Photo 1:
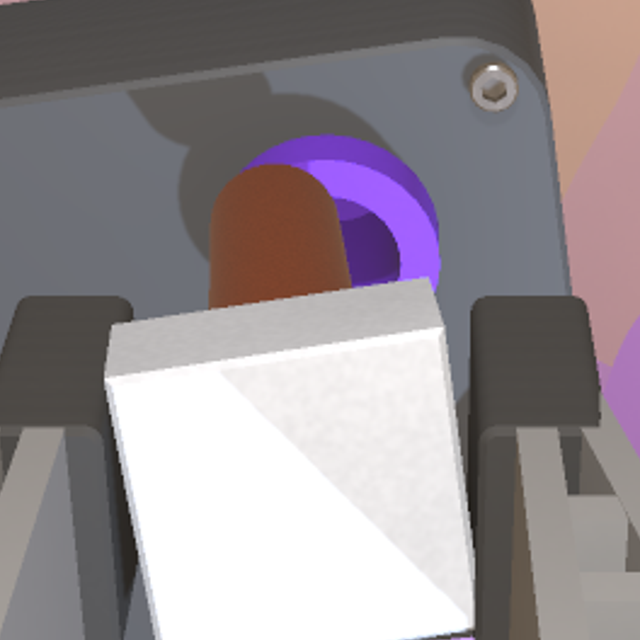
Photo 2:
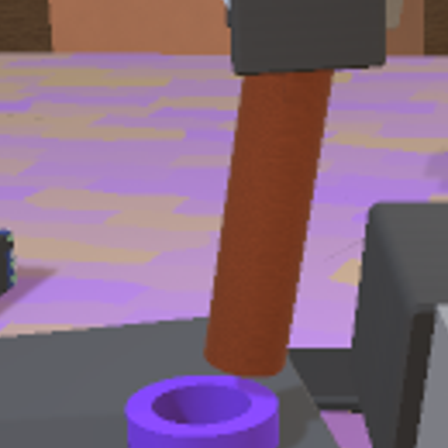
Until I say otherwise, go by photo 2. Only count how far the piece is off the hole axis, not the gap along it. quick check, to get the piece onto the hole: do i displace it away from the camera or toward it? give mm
toward the camera, 5 mm

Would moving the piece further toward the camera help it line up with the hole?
Yes

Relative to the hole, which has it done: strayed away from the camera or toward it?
away

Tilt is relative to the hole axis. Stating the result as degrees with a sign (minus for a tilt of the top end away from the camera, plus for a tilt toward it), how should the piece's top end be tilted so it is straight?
-5°

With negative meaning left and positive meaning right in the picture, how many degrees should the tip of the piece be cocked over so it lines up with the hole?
10°

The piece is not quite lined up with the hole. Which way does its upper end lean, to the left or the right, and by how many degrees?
To the right, 10°

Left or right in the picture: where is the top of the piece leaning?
Right

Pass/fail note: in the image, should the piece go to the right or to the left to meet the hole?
To the left

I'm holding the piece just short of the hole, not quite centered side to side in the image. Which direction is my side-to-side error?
Rightward.

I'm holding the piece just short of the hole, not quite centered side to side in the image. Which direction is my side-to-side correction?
Leftward.
